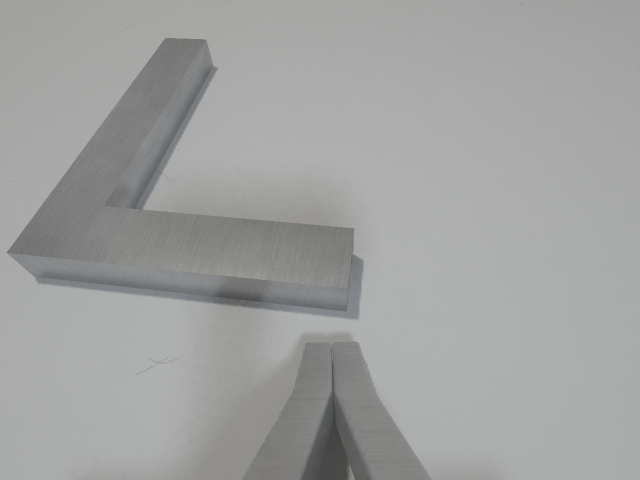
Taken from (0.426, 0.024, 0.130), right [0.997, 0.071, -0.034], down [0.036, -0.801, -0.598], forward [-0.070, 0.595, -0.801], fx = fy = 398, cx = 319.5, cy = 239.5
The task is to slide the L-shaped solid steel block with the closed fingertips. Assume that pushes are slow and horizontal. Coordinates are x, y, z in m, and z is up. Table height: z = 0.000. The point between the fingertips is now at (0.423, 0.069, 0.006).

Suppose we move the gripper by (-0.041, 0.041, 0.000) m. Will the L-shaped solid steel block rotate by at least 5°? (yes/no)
yes
